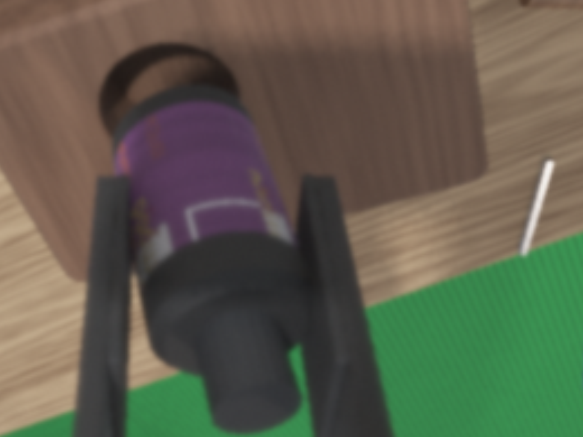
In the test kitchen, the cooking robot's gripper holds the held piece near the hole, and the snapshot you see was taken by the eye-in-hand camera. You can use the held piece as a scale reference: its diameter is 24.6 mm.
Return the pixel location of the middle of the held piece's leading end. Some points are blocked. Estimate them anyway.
(181, 135)
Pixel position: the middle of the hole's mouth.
(169, 106)
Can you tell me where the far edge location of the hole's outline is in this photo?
(171, 162)
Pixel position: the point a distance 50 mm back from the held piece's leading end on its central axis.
(248, 377)
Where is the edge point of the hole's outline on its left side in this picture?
(98, 107)
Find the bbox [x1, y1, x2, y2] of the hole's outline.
[98, 42, 241, 162]
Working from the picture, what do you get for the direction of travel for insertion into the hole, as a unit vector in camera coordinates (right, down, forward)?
[0.00, -0.68, 0.73]
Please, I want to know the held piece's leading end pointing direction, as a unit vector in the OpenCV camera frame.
[-0.17, -0.73, 0.66]
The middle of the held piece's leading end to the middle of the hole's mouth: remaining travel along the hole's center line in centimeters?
0.88 cm
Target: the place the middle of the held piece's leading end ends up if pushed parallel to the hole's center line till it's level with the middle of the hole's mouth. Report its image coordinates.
(180, 106)
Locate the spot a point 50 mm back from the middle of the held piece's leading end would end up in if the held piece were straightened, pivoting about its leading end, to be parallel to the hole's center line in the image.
(186, 362)
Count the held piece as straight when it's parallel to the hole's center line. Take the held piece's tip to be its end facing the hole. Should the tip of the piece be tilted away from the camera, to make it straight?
Yes
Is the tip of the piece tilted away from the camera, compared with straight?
No
